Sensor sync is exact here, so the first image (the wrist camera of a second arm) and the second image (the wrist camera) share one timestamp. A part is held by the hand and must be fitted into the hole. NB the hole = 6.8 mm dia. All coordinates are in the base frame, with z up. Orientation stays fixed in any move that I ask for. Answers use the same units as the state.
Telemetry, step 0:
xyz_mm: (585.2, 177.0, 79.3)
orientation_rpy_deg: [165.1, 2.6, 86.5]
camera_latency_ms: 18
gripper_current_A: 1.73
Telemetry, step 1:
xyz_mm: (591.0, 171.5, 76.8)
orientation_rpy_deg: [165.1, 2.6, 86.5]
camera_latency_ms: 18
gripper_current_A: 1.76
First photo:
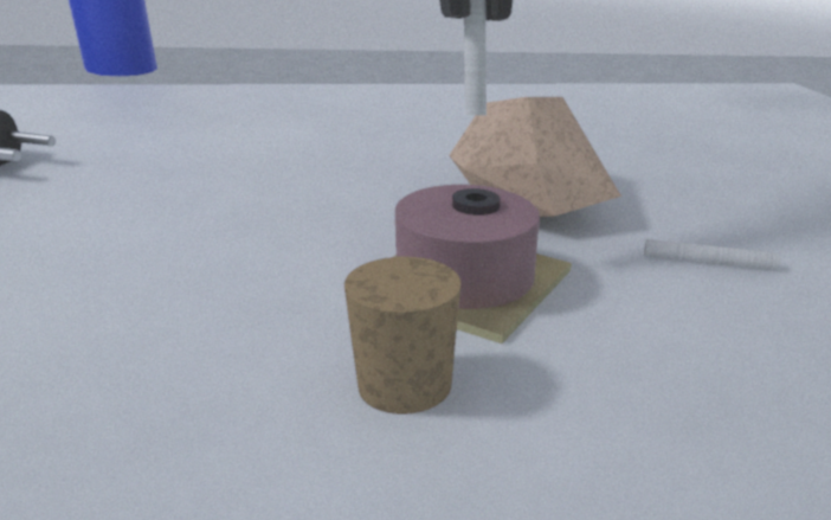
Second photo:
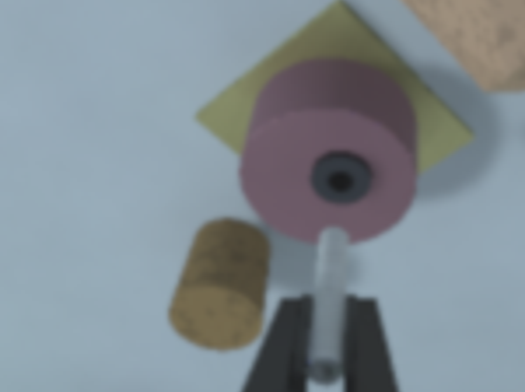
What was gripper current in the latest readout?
1.76 A

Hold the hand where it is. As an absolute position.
(591.0, 171.5, 76.8)
